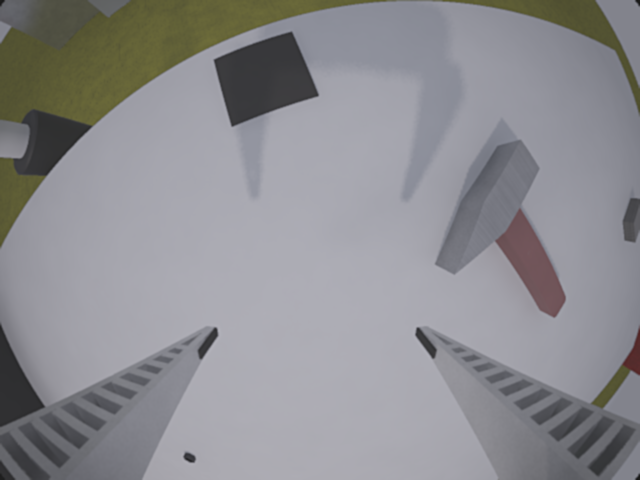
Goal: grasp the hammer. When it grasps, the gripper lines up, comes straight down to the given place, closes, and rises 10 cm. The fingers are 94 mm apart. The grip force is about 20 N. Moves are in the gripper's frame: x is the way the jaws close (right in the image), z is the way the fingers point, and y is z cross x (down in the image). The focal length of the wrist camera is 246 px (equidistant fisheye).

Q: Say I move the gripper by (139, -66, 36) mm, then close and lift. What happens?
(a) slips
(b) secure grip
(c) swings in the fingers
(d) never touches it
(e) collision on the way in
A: d

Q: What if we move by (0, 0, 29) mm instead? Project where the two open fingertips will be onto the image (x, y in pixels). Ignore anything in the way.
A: (235, 308) and (397, 308)

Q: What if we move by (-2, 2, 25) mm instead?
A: (231, 314) and (396, 314)

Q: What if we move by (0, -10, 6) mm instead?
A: (219, 308) and (413, 308)

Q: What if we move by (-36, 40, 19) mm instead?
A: (187, 365) and (335, 376)

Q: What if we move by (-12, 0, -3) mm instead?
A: (194, 331) and (394, 336)

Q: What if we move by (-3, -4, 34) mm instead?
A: (231, 297) and (389, 298)

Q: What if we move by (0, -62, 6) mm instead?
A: (213, 198) and (422, 200)
